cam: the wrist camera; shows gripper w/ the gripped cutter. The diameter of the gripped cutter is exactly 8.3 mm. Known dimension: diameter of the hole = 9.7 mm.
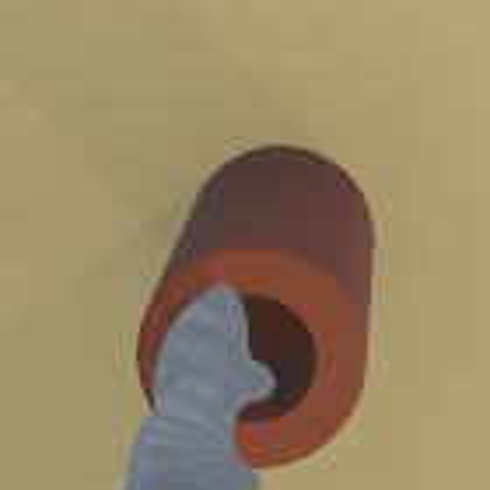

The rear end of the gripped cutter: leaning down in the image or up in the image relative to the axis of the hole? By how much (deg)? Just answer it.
Down, 2.8 degrees

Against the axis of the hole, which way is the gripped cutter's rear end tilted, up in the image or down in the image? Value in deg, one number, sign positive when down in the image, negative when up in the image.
2.8

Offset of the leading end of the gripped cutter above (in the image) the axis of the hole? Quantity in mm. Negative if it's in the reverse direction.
2.1

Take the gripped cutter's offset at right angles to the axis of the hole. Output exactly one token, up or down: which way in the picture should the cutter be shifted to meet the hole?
down

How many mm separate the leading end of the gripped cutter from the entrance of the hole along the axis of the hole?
Unclear when looking along the axis: roughly 0 to 10 mm. A side view would settle it.

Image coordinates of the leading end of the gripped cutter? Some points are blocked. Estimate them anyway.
(223, 338)

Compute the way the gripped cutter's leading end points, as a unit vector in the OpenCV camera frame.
[0.11, -0.20, 0.97]

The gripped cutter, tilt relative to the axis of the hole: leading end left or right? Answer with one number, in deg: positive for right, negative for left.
-0.5

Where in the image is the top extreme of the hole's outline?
(251, 294)

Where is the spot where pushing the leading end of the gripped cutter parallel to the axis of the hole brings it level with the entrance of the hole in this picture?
(226, 329)

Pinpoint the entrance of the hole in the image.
(250, 359)
